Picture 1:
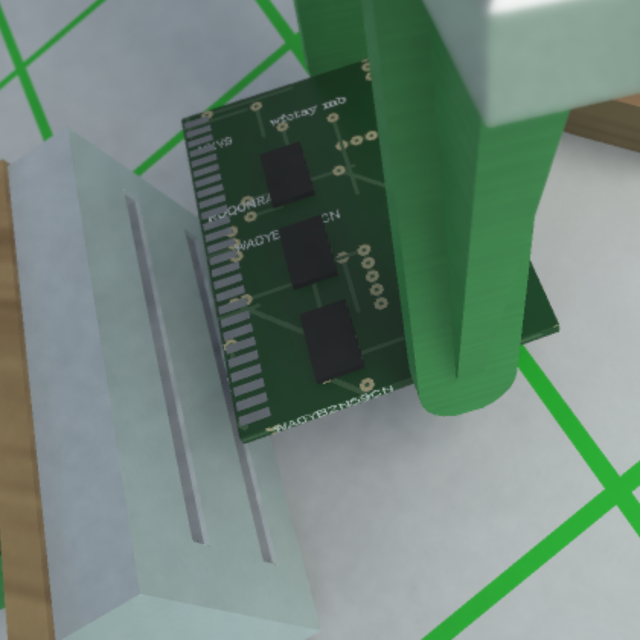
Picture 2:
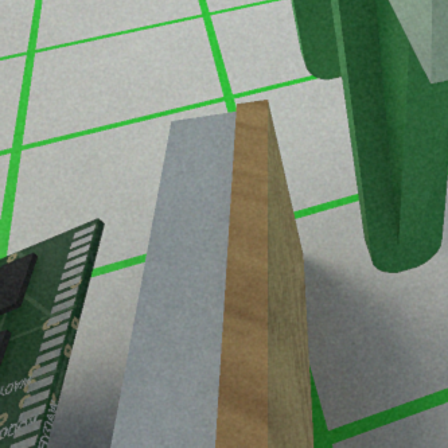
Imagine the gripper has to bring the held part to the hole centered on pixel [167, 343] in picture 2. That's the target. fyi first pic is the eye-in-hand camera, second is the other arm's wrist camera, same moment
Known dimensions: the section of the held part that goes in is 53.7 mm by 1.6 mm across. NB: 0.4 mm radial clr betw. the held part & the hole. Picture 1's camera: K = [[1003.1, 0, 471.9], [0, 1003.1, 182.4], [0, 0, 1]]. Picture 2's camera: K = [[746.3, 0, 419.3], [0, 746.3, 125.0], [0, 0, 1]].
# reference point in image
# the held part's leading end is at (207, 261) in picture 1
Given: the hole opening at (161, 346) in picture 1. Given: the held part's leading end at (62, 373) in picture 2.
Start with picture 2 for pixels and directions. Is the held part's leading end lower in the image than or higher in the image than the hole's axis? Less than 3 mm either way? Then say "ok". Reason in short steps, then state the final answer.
Leading end at (62, 373), hole at (167, 343)
Gap along the axis ≈ 11.5 mm
Pushed straight in, it lands at (155, 356)
Its miss has a component of 11.1 px toward the bottom of the picture
Scale that way ≈ 7.88 px/mm
Offset = 11.1 / 7.88 = 1.4 mm
Answer: ok
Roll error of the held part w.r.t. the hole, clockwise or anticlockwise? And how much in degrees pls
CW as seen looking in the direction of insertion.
3° clockwise
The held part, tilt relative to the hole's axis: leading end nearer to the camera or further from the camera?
Nearer
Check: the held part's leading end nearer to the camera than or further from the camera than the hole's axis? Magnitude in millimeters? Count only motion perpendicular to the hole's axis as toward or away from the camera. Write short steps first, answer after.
Picture 2: leading end at (62, 373), hole at (167, 343)
Picture 1: leading end at (207, 261), hole at (161, 346)
Let g be the gap along the axis, d the offset away from picture 2's camera, and s the offset downward in picture 2
s ≈ 1.4 mm
In picture 2 it looks 12.7 mm out along the axis: 0.97 g - 0.26 d = 12.7
In picture 1 it looks -6.3 mm across the axis (down is positive): 0.98 d - 0.19 s = -6.3
Solving: g = 11.4 mm, d = -6.2 mm
Answer: 6.2 mm nearer
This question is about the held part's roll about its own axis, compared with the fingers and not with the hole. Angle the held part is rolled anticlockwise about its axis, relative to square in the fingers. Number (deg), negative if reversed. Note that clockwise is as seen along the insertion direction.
+2
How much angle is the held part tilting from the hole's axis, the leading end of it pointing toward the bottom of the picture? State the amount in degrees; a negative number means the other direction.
-10
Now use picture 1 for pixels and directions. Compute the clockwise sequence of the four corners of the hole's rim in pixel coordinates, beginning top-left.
(126, 192), (137, 199), (206, 541), (194, 538)
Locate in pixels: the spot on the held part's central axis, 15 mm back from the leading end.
(318, 224)
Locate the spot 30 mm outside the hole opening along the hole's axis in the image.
(350, 229)
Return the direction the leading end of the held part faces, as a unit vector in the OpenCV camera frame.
[-0.94, 0.32, -0.10]
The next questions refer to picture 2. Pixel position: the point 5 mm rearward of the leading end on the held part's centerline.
(28, 386)
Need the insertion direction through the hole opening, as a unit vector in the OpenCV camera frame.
[0.98, -0.15, 0.09]
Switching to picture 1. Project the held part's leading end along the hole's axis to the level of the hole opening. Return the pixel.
(137, 305)
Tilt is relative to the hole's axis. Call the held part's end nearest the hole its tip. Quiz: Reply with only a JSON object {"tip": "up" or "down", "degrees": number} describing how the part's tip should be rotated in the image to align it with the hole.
{"tip": "down", "degrees": 13}
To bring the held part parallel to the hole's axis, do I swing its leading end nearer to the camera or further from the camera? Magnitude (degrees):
13° further
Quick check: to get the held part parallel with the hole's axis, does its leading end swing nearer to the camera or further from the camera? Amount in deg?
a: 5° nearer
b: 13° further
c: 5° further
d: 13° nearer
b
